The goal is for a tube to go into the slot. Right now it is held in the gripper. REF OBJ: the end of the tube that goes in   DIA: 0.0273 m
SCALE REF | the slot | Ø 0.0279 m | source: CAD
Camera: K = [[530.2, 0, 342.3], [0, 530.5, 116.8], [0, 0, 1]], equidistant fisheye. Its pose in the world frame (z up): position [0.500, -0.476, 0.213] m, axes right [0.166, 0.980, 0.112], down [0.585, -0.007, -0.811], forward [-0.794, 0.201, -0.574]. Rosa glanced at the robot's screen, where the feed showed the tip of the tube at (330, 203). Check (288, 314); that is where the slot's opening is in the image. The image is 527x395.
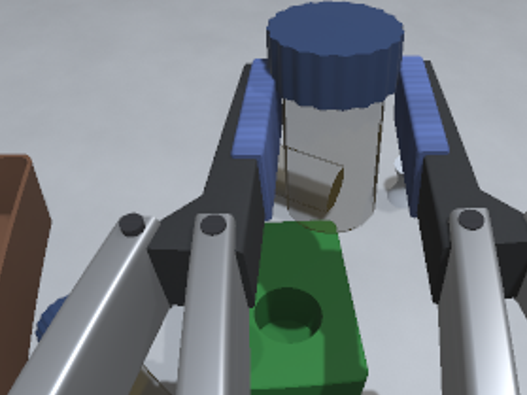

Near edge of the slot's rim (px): (285, 343)
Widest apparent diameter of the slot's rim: 68 px
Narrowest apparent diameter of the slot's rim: 56 px
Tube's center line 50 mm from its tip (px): (334, 57)
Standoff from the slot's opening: 70 mm
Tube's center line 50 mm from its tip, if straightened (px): (350, 61)
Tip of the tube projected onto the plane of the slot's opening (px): (313, 325)
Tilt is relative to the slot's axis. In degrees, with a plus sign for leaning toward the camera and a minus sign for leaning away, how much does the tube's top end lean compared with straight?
-1.8°
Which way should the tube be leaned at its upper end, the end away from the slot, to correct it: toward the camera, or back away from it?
Toward the camera
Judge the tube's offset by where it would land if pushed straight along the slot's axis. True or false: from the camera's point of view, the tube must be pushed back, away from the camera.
True
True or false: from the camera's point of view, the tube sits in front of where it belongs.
True
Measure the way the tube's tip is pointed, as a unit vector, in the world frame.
[0.05, 0.07, -1.00]
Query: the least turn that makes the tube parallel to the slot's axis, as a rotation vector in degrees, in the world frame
[-4, 3, 0]
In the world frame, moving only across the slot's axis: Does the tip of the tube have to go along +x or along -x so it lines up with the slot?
-x
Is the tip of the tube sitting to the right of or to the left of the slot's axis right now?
Right
